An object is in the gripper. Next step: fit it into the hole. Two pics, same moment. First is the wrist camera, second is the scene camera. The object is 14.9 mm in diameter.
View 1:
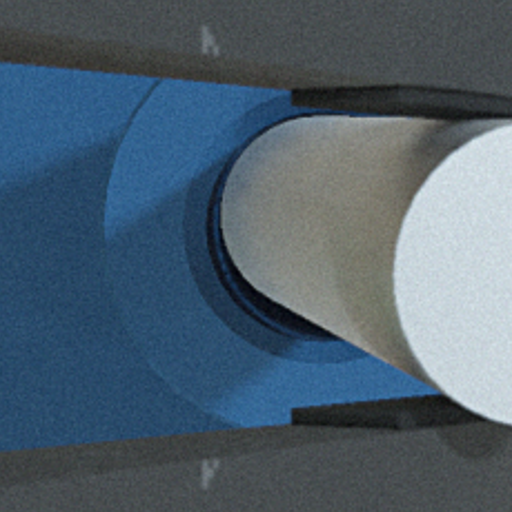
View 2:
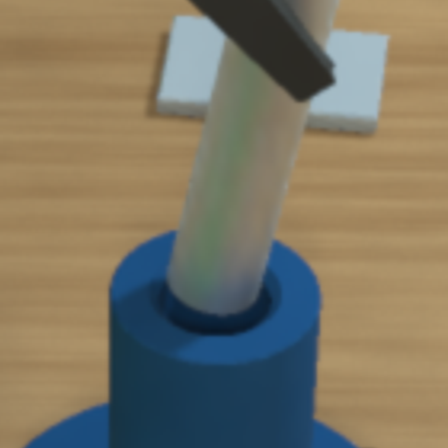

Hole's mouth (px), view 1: (323, 226)
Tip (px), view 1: (319, 213)
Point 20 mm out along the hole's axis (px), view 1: (324, 222)
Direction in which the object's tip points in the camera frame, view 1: [-0.30, -0.06, 0.95]
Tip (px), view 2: (212, 281)
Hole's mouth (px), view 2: (215, 292)
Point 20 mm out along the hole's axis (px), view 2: (218, 194)
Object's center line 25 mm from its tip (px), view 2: (243, 164)
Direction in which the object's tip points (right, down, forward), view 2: [-0.22, 0.67, 0.71]
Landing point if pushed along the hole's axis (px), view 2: (212, 288)
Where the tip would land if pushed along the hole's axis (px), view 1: (319, 214)
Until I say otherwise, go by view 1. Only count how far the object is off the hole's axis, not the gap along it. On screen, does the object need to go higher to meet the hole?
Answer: No
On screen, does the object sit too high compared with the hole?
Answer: Yes
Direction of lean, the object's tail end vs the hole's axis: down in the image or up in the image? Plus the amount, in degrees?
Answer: 3 degrees down
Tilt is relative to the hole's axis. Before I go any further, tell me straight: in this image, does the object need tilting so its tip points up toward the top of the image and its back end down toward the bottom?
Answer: No
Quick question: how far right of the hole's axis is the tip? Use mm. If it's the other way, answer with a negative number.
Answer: 0
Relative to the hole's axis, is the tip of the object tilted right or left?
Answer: Left
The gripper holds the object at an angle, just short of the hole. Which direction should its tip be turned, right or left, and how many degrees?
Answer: Right, 9 degrees
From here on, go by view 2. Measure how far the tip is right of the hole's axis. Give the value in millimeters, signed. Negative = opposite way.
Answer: 0
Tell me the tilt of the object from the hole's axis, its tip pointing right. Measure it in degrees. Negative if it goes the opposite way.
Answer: -10
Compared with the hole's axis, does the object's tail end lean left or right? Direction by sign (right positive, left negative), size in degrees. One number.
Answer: 10
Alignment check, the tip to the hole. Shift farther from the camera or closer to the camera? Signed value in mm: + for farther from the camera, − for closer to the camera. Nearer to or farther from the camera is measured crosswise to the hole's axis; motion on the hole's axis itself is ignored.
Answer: -1
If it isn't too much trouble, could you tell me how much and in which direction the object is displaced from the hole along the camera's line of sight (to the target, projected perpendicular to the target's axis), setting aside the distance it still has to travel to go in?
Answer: 1 mm away from the camera
